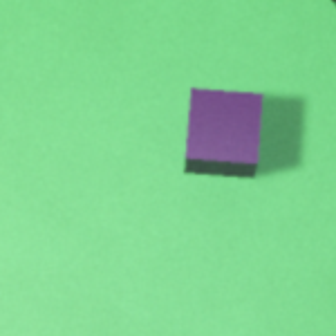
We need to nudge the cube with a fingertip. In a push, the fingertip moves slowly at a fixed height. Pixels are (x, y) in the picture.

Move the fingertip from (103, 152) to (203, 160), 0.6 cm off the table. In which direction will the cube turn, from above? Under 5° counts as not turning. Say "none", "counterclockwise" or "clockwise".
counterclockwise
